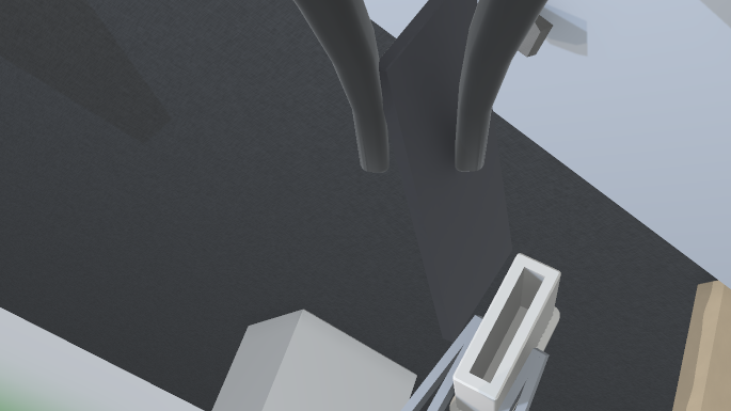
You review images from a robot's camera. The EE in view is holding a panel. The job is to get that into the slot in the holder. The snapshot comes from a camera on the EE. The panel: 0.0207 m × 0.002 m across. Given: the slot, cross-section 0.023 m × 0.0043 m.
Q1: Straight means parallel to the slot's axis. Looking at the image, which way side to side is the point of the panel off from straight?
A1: Right
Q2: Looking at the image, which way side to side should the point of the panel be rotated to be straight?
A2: Left
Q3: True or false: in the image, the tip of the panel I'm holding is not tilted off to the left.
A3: True
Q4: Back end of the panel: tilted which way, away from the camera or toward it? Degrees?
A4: Away from the camera, 16.3°
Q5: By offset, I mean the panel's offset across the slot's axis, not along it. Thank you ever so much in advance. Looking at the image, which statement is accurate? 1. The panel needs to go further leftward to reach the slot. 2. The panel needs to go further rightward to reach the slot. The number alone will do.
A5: 2
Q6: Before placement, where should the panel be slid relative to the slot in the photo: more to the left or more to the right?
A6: It should be slid more to the right.
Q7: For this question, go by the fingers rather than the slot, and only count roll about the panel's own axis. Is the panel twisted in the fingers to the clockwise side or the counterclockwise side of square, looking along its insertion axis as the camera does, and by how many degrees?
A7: the clockwise side, 30.8 degrees
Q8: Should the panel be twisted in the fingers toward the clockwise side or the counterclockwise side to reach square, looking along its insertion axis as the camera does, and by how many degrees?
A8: the counterclockwise side, 30.8 degrees
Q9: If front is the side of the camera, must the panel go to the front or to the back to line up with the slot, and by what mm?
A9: To the back, 0.8 mm.
